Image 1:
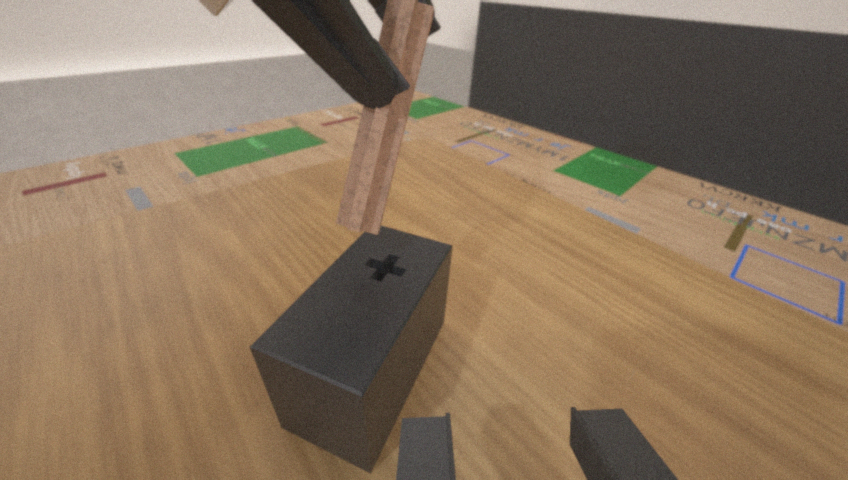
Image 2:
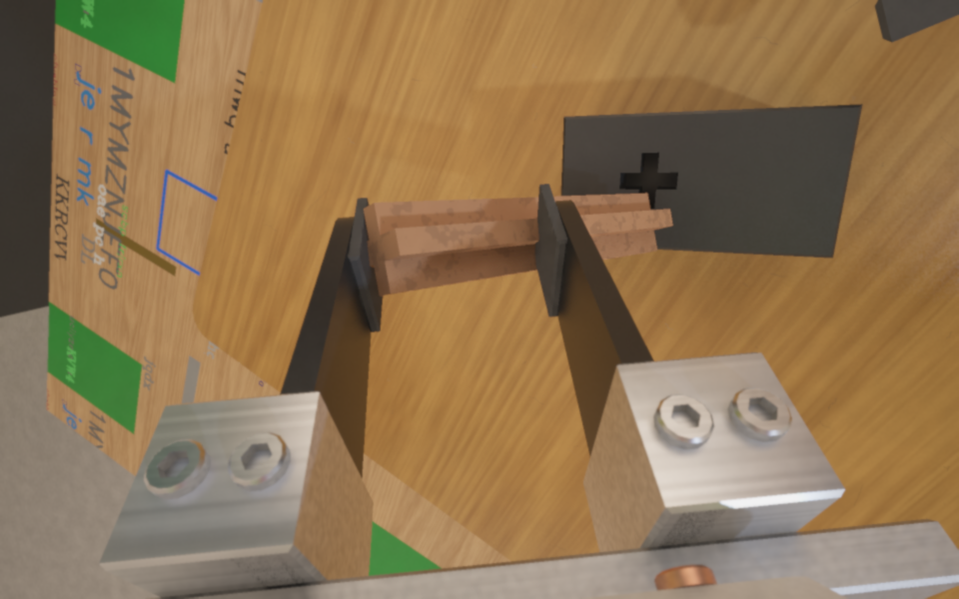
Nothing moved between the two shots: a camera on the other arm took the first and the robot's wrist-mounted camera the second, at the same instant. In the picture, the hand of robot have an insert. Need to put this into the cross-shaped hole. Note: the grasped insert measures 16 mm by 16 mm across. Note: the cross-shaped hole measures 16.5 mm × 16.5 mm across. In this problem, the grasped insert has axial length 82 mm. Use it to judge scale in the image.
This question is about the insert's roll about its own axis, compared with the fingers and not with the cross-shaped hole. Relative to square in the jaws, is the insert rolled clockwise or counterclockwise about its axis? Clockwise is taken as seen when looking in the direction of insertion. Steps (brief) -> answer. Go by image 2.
Across its tip, its midline runs from (640, 195) to (650, 252)
Square in the fingers, that would run from (644, 194) to (646, 252)
So it's rolled about 9° counterclockwise
Final answer: counterclockwise
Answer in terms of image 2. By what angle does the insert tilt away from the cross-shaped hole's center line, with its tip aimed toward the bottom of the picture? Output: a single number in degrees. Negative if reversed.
1
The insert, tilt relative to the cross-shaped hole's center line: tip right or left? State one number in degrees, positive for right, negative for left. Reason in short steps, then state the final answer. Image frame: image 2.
Tip at (645, 223)
50 mm back along its center line: (512, 237)
If it were straight, that would be at (633, 254)
The difference has a component of 127.7 px left
At about 4.96 px/mm, that's 127.7 / 4.96 = 25.7 mm
Its tail end leans asin(25.7 / 50) = 31° that way, so its tip points right
Final answer: 31
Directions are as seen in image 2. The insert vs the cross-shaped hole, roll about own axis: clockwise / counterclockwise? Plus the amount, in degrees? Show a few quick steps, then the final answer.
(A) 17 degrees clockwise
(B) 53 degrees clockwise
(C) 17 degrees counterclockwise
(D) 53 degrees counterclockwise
Across its tip, its midline runs from (640, 195) to (650, 252)
Matched to the cross-shaped hole, that would run from (648, 194) to (642, 252)
So it's rolled about 17° counterclockwise
Final answer: C
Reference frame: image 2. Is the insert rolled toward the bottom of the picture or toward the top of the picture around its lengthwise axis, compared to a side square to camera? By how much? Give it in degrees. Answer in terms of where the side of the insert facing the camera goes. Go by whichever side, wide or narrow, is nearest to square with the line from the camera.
7 degrees up
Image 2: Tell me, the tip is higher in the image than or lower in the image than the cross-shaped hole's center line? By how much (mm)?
11.0 mm lower
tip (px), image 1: (357, 228)
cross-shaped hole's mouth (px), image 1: (385, 267)
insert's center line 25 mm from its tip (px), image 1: (373, 163)
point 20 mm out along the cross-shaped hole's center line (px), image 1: (384, 225)
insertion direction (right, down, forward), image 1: [-0.04, 0.81, 0.59]
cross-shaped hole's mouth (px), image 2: (648, 181)
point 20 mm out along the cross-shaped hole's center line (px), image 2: (645, 183)
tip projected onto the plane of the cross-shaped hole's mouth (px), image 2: (647, 217)
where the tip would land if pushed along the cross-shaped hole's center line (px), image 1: (360, 260)
